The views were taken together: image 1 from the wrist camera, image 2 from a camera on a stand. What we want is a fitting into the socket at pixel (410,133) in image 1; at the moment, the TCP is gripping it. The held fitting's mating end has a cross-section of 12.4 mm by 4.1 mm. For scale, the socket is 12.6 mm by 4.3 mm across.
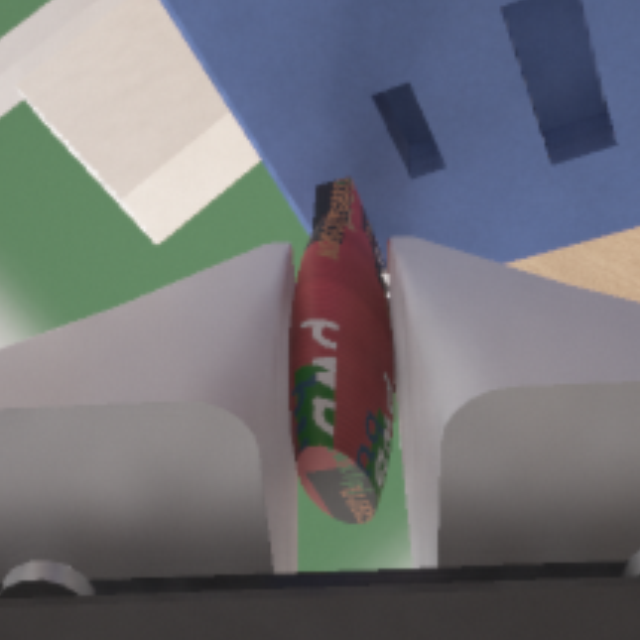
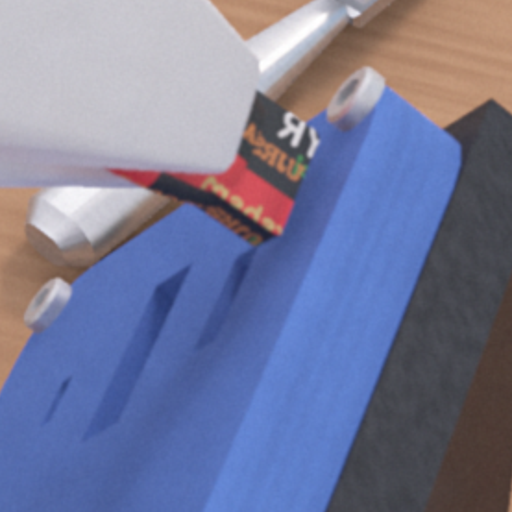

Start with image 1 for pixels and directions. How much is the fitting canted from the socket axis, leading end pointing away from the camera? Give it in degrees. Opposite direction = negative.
3.3
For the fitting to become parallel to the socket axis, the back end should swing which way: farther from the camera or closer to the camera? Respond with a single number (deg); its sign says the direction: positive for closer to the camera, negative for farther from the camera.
-3.3
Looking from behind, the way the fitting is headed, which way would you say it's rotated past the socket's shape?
Clockwise.
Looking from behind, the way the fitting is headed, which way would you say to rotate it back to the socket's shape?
Counterclockwise.
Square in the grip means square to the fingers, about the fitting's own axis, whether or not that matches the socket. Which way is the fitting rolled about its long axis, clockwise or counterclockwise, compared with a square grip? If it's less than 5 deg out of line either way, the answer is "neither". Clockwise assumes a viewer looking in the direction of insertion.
counterclockwise
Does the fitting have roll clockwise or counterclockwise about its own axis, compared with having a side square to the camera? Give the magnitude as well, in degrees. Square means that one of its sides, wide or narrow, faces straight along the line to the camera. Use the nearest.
counterclockwise, 20.3 deg
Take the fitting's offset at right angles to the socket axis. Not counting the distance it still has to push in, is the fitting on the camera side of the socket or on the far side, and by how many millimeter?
On the far side, 10.1 mm.
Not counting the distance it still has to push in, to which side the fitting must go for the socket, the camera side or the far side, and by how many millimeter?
To the camera side, 10.1 mm.
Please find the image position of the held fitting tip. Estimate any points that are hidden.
(350, 218)
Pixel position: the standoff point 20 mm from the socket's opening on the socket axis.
(420, 262)
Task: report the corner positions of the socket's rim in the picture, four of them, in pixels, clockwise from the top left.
(370, 95), (409, 81), (447, 167), (411, 179)
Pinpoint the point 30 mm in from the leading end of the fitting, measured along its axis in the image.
(340, 426)
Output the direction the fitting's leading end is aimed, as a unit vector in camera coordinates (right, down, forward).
[0.06, -0.70, 0.71]
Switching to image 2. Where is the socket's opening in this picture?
(226, 297)
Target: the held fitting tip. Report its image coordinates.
(289, 191)
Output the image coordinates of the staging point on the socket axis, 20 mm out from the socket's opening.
(68, 177)
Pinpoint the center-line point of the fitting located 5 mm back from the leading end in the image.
(249, 163)
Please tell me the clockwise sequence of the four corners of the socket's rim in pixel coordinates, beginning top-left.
(236, 257), (260, 242), (216, 338), (192, 353)
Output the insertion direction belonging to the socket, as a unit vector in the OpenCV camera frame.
[0.77, 0.60, 0.22]
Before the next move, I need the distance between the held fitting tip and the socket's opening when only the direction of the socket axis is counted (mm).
2.5 mm
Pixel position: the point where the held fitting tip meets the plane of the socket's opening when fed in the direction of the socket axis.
(309, 207)
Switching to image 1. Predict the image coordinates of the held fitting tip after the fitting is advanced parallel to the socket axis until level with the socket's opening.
(350, 204)
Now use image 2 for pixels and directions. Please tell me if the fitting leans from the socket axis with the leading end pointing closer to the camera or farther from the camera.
farther
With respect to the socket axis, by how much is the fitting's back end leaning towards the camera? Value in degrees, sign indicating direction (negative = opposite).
2.5
